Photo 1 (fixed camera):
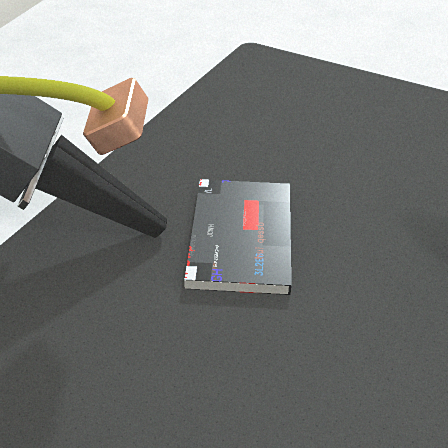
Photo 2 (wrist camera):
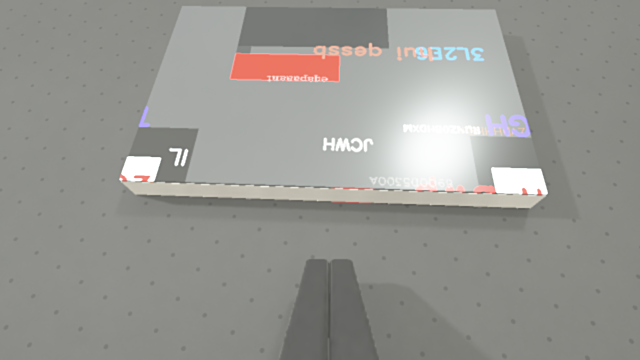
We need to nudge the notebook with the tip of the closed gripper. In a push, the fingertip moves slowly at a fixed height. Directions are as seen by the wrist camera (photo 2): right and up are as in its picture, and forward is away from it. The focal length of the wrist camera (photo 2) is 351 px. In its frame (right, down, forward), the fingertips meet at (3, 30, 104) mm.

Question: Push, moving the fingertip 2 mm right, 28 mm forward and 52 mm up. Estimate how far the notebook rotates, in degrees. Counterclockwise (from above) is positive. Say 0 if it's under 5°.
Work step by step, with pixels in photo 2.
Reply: The push goes from (329, 279) to (332, 120).
In photo 2, it goes mostly up.
The center of mass is at (332, 94).
The push's line passes through the center of mass.
Pushing up, through the center of mass, slides it with almost no turn.
Answer: 0
